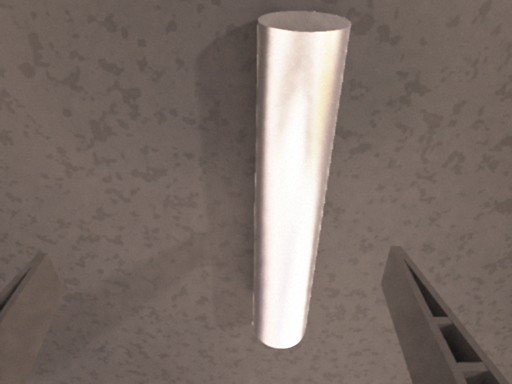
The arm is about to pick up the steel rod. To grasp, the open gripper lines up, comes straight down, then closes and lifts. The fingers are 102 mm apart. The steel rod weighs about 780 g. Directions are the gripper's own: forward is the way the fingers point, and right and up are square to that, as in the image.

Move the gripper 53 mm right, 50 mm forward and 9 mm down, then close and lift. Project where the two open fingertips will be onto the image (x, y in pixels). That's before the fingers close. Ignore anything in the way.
(232, 197) and (470, 192)

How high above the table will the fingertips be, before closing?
10 mm

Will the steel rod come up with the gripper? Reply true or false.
true

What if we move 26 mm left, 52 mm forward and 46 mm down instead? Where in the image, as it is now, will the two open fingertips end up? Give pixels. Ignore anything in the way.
(74, 258) and (284, 254)

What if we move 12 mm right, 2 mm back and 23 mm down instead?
(110, 323) and (410, 317)

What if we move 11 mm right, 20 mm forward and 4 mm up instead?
(107, 220) and (402, 215)

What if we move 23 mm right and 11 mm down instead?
(138, 294) and (450, 287)
